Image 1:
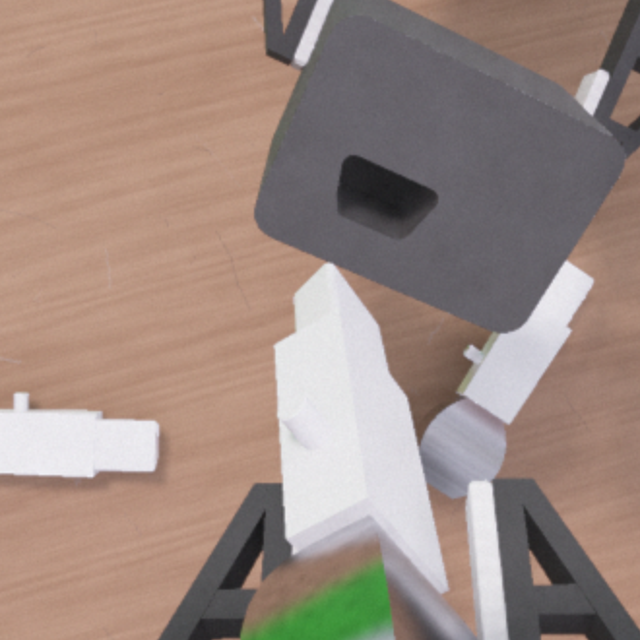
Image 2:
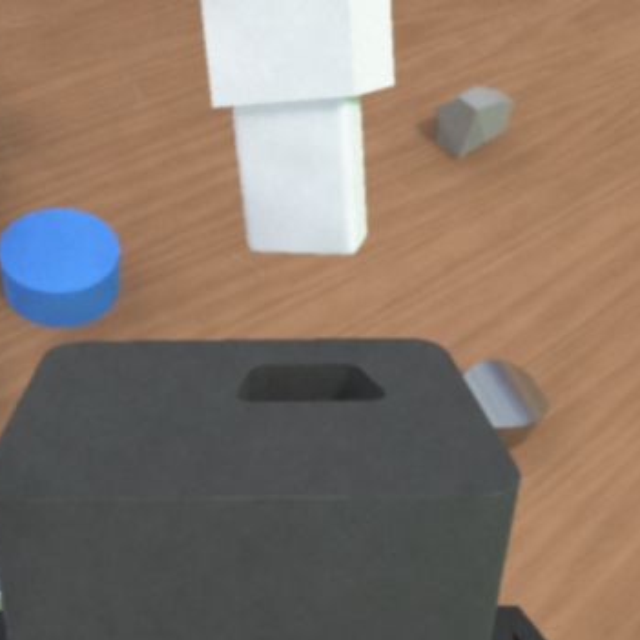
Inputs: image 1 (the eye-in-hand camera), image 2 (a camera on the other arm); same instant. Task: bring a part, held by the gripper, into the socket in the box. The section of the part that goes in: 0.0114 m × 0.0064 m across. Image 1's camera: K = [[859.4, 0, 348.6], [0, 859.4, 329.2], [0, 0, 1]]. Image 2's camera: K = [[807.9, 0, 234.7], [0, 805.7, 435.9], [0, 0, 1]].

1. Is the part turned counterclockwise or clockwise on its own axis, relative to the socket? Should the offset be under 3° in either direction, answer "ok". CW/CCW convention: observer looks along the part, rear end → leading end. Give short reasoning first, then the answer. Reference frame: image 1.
Across its leading end, its midline runs from (311, 319) to (355, 294)
Matched to the socket, that would run from (322, 327) to (344, 286)
So it's rolled about 33° clockwise
Answer: clockwise
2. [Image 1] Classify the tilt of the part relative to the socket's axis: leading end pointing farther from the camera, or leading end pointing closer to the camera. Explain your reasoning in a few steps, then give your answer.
If it were straight, the part would be seen about 27° from end-on
It's seen about 32° from end-on
Its rear end leans 32 - 27 = 5° farther from the camera, so its leading end points closer to the camera
Answer: closer
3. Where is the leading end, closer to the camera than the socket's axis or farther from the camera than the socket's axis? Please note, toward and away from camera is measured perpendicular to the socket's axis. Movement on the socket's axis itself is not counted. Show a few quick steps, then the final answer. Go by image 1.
Image 1: leading end at (333, 307), socket at (381, 200)
Image 2: leading end at (313, 244), socket at (308, 381)
Let g be the gap along the axis, d the offset away from image 1's camera, and s the offset to the right in image 1
s ≈ -6.4 mm
In image 1 it looks 11.6 mm out along the axis: 0.34 g + 0.94 d + 0.08 s = 11.6
In image 2 it looks 13.1 mm out along the axis: 0.91 g + 0.35 d - 0.23 s = 13.1
Solving: g = 9.1 mm, d = 9.6 mm
Answer: farther
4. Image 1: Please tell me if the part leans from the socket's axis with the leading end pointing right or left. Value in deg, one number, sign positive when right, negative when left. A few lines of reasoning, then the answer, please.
Leading end at (333, 307)
30 mm back along its center line: (358, 482)
If it were straight, that would be at (330, 460)
The difference has a component of 26.4 px right
At about 11.32 px/mm, that's 26.4 / 11.32 = 2.3 mm
Its rear end leans asin(2.3 / 30) = 4° that way, so its leading end points left
Answer: -4
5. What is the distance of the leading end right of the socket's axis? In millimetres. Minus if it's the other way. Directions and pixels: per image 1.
-6.4
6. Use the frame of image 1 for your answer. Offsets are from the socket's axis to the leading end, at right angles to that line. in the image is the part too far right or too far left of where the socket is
too far left
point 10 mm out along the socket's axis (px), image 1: (385, 230)
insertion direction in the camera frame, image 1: [-0.01, -0.47, 0.88]
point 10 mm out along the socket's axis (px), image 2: (312, 271)
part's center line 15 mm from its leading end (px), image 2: (300, 73)
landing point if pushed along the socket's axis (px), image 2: (310, 333)
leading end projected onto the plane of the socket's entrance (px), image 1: (333, 275)
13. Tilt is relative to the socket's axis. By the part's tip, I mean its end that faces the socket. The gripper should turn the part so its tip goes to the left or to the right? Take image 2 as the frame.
So the tip goes to the left.
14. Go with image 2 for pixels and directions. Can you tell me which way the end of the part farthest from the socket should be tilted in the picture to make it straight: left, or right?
Right
